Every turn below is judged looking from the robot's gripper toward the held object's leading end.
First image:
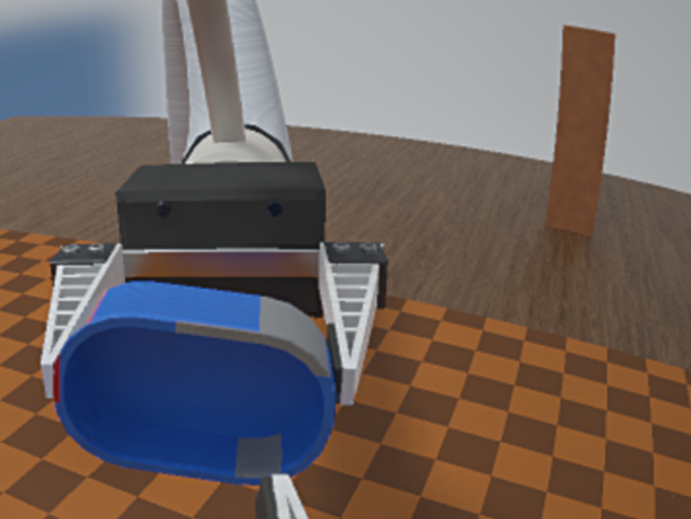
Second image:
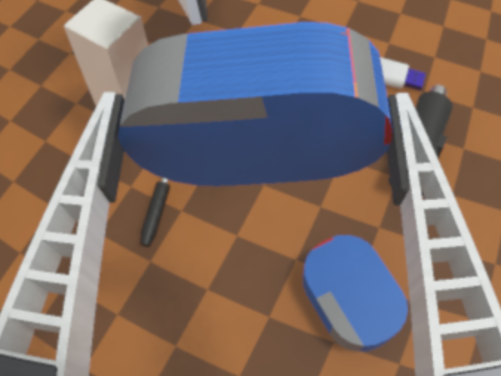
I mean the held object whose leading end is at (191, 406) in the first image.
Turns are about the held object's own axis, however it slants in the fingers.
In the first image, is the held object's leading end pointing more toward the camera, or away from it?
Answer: Toward

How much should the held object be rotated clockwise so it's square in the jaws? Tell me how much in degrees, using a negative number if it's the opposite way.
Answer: 8
